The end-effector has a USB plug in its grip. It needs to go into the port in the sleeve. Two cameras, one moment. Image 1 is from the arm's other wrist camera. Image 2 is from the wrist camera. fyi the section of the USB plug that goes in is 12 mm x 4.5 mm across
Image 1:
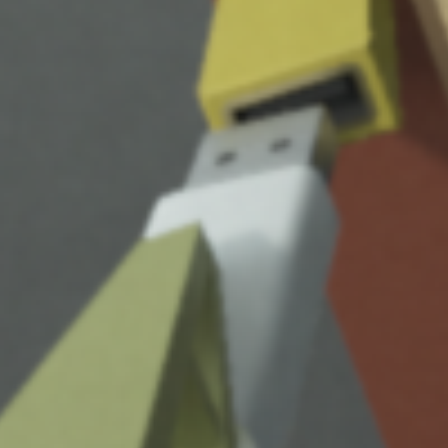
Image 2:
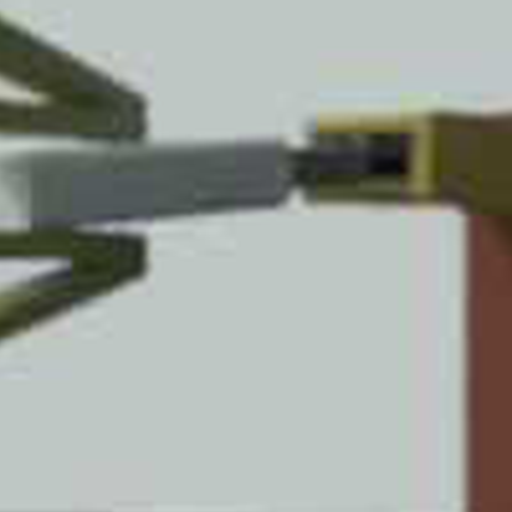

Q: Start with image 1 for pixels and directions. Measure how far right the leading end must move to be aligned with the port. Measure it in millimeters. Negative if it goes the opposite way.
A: +2.3
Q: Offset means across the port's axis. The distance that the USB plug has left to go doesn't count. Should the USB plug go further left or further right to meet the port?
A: right
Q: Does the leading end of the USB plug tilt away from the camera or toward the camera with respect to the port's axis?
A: toward
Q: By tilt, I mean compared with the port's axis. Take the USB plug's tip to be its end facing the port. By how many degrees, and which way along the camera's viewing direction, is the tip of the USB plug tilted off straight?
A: 9° toward the camera
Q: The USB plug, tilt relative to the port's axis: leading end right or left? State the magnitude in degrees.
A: right, 7°
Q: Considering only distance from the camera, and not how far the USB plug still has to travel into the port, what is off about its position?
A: It is too far from the camera
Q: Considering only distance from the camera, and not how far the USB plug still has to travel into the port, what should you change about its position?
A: Move it closer to the camera
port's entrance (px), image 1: (299, 112)
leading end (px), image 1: (272, 138)
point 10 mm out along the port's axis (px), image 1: (296, 156)
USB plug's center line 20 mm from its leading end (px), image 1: (231, 269)
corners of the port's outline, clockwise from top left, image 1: (229, 109), (353, 68), (370, 114), (246, 154)
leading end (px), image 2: (328, 164)
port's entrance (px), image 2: (363, 157)
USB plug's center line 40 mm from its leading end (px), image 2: (16, 191)
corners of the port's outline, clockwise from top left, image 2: (316, 136), (412, 131), (413, 178), (316, 182)
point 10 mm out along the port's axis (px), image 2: (306, 153)
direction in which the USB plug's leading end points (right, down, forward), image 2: [0.77, -0.09, 0.63]
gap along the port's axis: 2.5 mm
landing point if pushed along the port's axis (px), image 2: (341, 165)
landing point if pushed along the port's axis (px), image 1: (273, 128)
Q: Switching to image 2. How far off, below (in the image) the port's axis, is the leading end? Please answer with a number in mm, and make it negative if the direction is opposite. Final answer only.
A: +1.0
